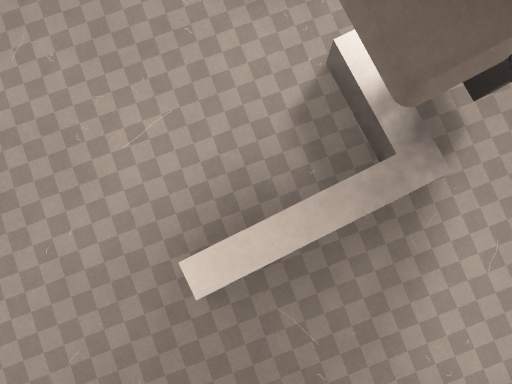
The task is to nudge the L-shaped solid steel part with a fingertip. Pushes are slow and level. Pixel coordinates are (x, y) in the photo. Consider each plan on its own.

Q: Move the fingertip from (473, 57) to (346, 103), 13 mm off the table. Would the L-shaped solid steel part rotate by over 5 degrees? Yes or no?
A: Yes

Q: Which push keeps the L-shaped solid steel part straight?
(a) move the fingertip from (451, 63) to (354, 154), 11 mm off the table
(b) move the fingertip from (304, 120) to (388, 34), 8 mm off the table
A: (a)

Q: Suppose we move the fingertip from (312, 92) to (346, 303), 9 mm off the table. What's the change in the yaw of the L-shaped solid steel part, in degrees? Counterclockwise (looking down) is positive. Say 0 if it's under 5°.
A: 0

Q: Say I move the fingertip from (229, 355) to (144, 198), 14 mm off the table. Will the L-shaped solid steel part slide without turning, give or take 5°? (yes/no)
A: no

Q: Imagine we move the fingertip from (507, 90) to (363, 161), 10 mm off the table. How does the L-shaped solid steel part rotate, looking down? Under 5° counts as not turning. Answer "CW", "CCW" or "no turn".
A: no turn

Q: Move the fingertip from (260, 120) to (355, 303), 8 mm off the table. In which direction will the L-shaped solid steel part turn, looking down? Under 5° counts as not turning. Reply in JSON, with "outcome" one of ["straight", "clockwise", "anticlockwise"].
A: {"outcome": "anticlockwise"}
